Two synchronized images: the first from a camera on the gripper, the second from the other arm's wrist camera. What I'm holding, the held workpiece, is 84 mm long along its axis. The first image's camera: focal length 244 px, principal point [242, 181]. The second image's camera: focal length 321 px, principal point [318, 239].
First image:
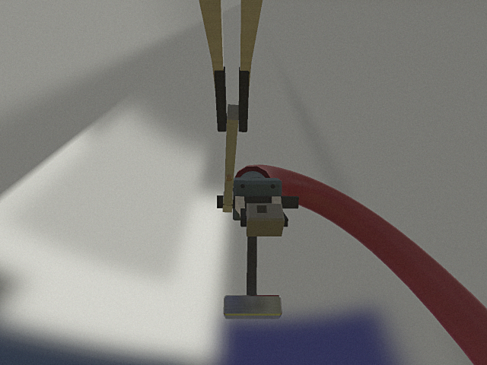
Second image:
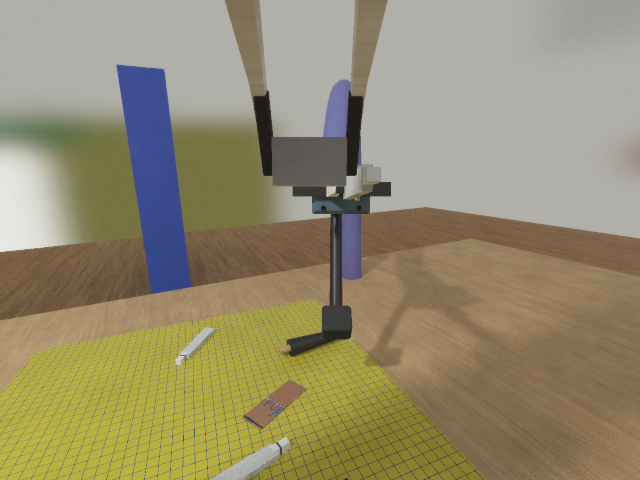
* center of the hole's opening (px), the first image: [261, 209]
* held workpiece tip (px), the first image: [227, 208]
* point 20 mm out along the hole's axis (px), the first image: [263, 191]
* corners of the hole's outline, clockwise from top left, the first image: [256, 205], [266, 205], [267, 212], [257, 212]
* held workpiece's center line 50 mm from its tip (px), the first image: [230, 160]
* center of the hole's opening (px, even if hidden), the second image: [316, 162]
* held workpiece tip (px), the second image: [373, 174]
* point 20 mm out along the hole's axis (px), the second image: [316, 166]
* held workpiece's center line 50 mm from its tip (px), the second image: [355, 184]
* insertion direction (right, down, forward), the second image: [0.00, 0.14, -0.99]
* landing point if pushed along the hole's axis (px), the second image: [375, 173]
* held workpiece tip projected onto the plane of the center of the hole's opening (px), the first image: [227, 213]

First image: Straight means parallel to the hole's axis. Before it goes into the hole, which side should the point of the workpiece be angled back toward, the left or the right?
It should be angled back toward the right.

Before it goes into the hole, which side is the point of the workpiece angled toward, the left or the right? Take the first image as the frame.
It's angled toward the left.

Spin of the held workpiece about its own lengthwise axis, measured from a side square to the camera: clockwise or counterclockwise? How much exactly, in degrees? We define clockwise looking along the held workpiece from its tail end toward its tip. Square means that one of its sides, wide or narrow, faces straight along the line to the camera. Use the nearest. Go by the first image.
Can't tell exactly from this view: somewhere between 5 degrees clockwise and 30 degrees counterclockwise. I'd look again from closer, or from another side.

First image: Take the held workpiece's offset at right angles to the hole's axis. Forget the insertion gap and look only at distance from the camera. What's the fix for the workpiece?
Move it away from the camera.

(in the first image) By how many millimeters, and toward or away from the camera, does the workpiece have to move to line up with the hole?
6 mm away from the camera.

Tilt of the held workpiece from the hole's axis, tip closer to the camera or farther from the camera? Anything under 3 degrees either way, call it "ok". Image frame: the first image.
farther

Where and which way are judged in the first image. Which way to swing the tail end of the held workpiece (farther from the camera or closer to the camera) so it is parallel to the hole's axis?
farther
